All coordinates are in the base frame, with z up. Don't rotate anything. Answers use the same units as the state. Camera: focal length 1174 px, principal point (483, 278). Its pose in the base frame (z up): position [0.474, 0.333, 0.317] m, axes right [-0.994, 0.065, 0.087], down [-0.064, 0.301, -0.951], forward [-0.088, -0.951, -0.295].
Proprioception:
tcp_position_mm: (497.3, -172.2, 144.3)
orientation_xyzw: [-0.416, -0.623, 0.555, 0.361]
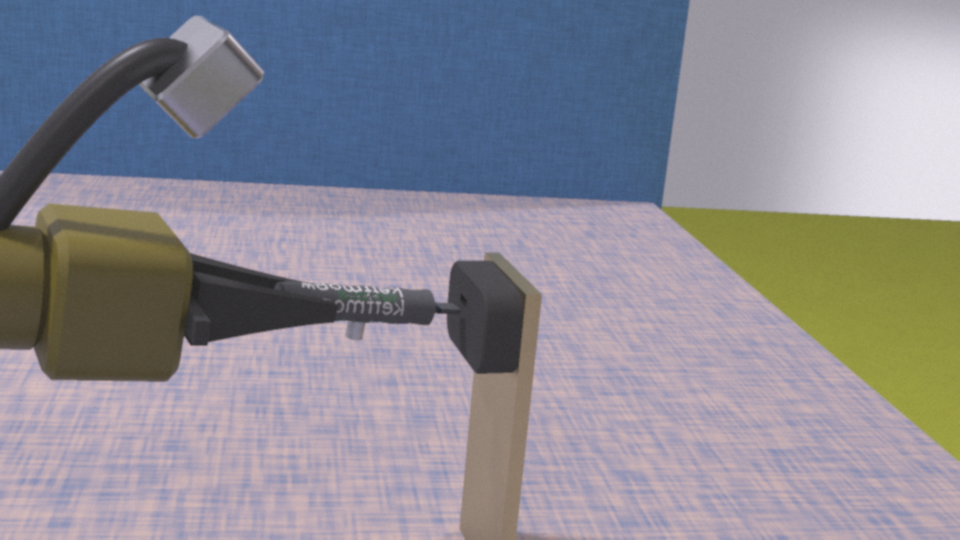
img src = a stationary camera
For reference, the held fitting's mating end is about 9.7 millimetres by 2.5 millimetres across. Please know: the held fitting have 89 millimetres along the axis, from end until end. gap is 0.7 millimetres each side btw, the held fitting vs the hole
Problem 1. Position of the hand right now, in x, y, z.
(497.3, -172.2, 144.3)

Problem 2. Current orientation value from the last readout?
[-0.416, -0.623, 0.555, 0.361]
